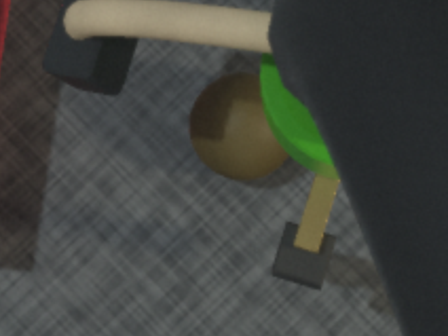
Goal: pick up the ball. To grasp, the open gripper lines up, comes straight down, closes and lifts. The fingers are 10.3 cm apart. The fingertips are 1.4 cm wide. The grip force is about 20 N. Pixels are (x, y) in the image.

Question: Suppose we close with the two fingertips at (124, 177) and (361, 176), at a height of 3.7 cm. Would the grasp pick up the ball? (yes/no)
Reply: no
